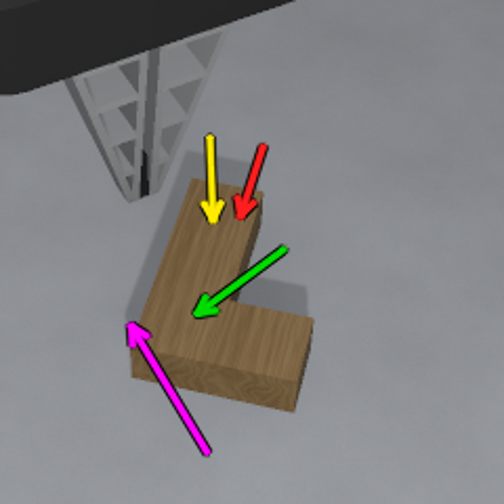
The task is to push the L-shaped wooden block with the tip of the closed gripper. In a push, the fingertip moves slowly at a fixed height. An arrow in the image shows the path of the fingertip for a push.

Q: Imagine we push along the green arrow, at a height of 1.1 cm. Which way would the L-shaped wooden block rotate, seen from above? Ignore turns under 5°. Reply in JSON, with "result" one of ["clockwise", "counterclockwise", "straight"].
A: {"result": "counterclockwise"}
